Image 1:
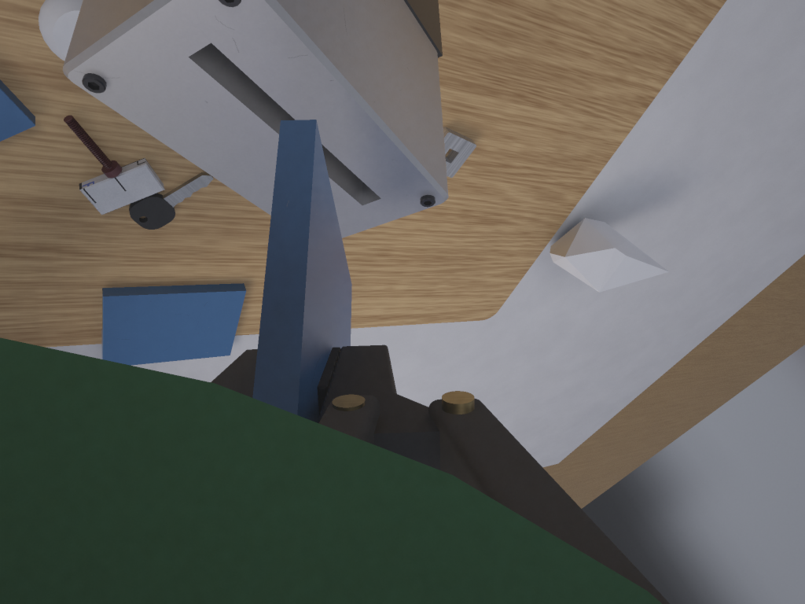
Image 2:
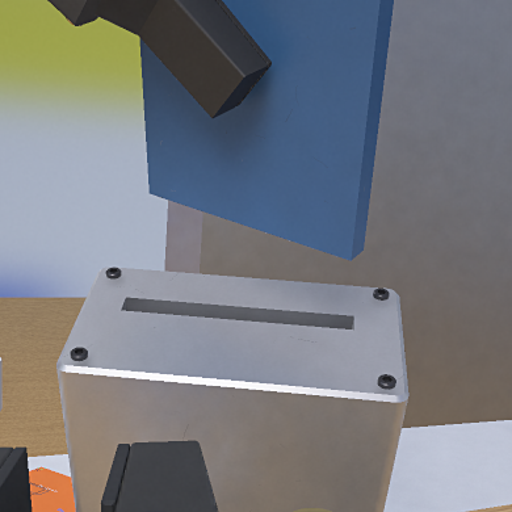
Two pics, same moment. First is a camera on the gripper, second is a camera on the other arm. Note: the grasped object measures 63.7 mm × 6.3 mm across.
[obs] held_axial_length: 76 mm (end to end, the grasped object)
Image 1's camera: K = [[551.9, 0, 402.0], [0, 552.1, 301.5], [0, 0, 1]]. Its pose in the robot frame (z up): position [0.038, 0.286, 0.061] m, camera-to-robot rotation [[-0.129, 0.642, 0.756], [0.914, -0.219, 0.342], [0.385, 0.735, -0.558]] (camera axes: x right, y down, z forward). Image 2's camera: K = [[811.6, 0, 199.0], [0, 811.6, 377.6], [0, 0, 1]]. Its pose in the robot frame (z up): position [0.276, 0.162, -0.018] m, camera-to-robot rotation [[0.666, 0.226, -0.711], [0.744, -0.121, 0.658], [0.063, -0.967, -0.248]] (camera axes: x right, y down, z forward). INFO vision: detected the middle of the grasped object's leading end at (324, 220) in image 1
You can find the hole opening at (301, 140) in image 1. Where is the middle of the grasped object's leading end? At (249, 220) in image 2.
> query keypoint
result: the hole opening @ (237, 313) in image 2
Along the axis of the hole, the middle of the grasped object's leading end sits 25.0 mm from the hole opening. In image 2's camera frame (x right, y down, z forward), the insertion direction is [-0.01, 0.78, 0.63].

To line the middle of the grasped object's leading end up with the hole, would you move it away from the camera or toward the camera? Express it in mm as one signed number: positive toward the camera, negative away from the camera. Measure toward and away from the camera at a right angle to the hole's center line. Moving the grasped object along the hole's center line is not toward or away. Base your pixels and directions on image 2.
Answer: 7
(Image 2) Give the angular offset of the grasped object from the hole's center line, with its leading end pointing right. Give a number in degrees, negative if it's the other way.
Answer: 1
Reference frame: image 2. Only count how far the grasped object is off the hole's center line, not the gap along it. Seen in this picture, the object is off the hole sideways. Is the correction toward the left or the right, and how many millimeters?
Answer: Toward the left, 2 mm
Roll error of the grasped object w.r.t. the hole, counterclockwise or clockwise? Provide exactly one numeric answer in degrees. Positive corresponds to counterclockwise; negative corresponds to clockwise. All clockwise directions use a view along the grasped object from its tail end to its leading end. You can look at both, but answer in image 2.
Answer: -29
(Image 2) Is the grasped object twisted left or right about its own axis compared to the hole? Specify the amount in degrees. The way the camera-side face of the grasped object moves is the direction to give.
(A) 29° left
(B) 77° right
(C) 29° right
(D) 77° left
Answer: A
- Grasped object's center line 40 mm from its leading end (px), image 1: (315, 390)
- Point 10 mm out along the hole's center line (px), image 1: (299, 172)
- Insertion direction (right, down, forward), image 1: [-0.03, -0.91, 0.41]
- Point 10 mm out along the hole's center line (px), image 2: (238, 282)
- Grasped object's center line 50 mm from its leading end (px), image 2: (254, 19)
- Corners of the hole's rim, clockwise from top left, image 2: (125, 297), (354, 316), (354, 329), (120, 310)
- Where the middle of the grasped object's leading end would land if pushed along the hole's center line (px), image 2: (245, 300)
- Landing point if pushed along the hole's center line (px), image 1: (327, 134)
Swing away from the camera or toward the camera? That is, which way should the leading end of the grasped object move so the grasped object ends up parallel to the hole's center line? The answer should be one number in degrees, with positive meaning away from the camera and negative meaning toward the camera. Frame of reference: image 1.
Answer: -1
